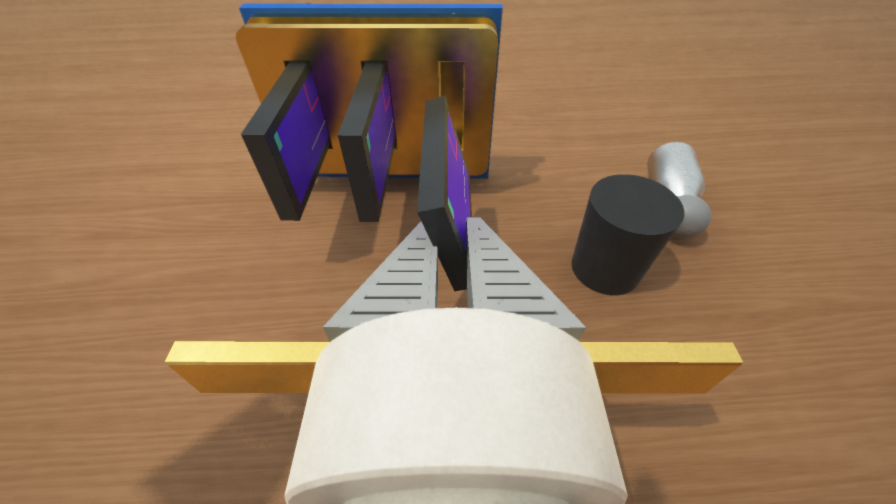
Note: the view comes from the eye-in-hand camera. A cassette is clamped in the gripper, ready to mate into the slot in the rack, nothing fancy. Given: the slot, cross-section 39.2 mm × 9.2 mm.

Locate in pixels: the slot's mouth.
(451,109)
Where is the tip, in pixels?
(449,141)
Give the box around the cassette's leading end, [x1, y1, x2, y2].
[425, 95, 469, 179]
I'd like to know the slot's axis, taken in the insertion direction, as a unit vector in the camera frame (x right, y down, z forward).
[0.03, -0.76, 0.65]
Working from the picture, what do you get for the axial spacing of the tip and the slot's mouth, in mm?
18.5 mm
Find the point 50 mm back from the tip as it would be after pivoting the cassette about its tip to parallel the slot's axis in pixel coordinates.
(444,231)
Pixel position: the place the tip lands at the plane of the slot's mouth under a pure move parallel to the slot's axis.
(450,116)
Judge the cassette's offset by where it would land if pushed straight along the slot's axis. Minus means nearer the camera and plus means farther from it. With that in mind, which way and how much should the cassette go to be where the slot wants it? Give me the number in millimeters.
-3.2 mm
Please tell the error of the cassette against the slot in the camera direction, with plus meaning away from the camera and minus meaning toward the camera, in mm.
+3.2 mm
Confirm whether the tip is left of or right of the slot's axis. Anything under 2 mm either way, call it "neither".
neither
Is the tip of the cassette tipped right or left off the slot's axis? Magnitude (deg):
left, 2°
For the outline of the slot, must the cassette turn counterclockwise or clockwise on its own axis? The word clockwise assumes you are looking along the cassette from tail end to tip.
clockwise
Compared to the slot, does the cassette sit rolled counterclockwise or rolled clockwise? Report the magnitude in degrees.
counterclockwise, 16°
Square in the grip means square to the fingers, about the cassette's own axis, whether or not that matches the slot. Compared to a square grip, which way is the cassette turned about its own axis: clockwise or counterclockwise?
counterclockwise
